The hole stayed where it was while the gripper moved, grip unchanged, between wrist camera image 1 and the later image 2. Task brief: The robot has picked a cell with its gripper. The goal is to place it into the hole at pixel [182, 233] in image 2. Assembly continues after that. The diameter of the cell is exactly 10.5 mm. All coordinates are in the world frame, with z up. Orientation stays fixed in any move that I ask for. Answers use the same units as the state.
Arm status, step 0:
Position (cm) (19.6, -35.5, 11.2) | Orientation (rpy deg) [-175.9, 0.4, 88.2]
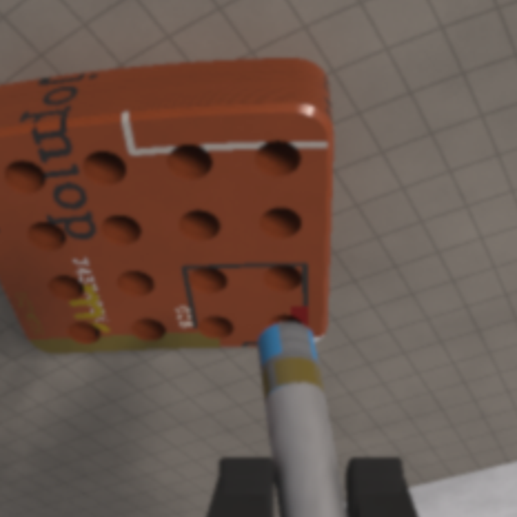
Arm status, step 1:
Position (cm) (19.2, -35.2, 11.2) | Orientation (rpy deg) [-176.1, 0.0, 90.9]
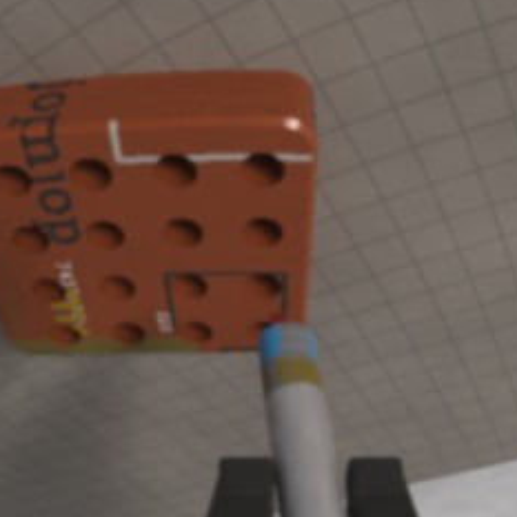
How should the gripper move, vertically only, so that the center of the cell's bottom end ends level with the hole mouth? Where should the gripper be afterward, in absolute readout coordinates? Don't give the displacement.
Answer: (19.2, -35.2, 5.2)

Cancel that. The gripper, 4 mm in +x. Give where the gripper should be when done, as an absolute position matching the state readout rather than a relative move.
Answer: (19.6, -35.2, 11.2)

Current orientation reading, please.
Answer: [-176.1, 0.0, 90.9]
